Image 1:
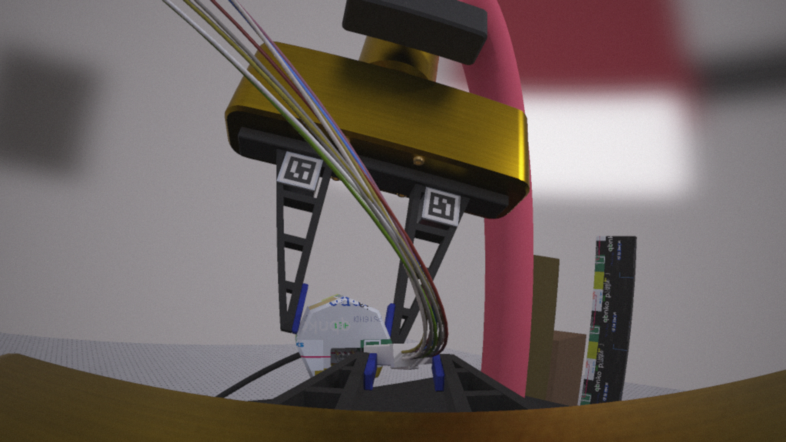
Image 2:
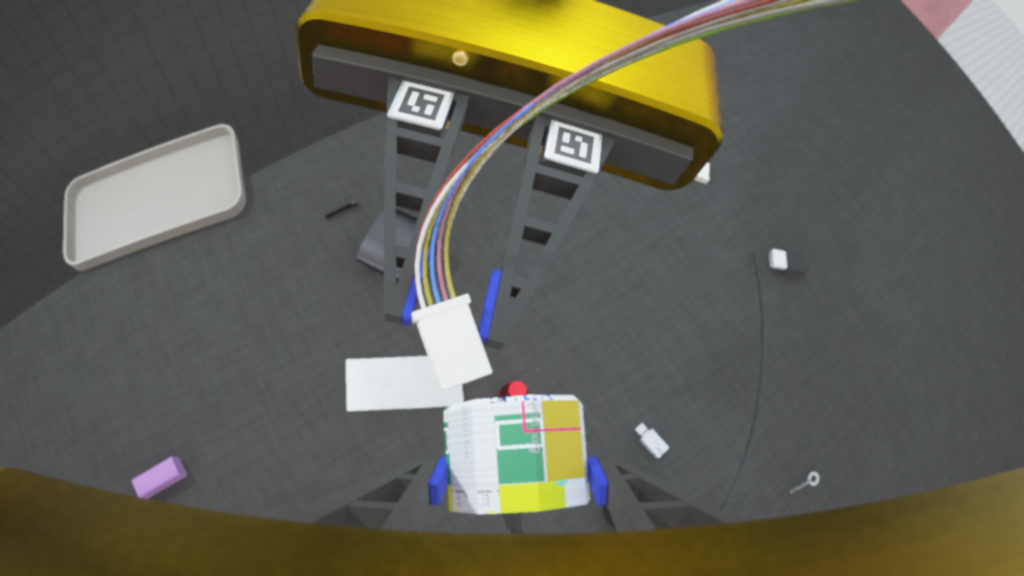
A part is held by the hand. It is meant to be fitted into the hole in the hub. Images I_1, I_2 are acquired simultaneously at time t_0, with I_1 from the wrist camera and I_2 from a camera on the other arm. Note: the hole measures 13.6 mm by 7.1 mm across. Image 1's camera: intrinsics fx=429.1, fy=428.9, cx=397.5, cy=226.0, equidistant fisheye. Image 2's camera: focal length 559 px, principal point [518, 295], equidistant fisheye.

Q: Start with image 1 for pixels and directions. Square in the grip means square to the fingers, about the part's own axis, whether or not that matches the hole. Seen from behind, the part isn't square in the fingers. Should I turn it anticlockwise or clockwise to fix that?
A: clockwise
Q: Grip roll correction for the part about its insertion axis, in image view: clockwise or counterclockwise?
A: clockwise
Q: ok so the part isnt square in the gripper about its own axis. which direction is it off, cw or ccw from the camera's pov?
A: ccw
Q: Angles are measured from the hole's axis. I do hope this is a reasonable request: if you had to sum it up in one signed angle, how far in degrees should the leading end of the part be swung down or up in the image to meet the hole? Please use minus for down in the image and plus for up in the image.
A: +8°
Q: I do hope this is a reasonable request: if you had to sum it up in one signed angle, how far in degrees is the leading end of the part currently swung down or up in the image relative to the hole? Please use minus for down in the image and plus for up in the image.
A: -8°
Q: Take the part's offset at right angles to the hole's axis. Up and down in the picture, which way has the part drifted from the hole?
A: Up
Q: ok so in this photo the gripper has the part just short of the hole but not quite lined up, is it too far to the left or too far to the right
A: too far to the right
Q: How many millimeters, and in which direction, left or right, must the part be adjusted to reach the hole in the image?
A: 9.9 mm, left
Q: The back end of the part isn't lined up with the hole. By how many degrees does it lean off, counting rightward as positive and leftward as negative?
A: +18°
